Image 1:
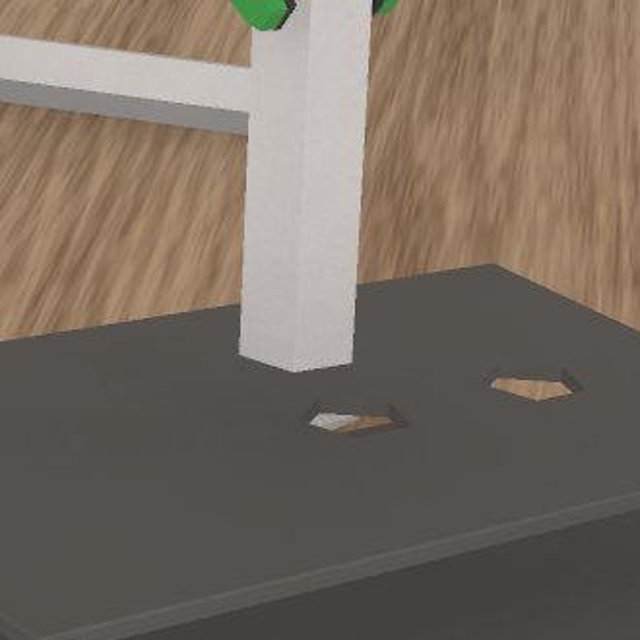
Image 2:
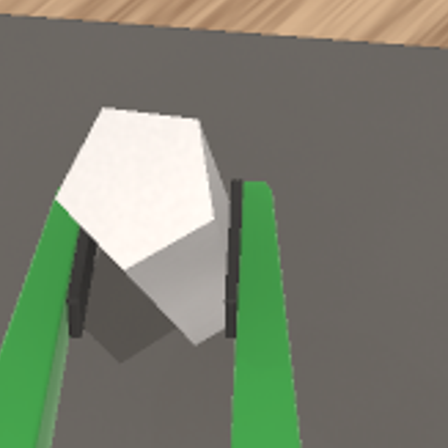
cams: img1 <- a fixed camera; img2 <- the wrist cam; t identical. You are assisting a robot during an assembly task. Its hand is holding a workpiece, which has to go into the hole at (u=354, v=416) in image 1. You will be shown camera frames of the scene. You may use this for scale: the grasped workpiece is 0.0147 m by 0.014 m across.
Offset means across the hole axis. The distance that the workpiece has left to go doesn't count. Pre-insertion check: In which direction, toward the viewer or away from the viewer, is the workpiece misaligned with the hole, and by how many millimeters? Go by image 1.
Toward the viewer, 8.4 mm
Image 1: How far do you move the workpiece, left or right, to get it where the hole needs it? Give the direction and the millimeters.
8.2 mm right
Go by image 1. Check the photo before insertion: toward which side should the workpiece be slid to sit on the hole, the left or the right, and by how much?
The right, 8.2 mm
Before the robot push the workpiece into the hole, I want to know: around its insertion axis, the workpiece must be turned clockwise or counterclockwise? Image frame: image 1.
Counterclockwise
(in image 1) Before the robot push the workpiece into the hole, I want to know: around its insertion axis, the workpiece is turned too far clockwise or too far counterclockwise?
Too far clockwise
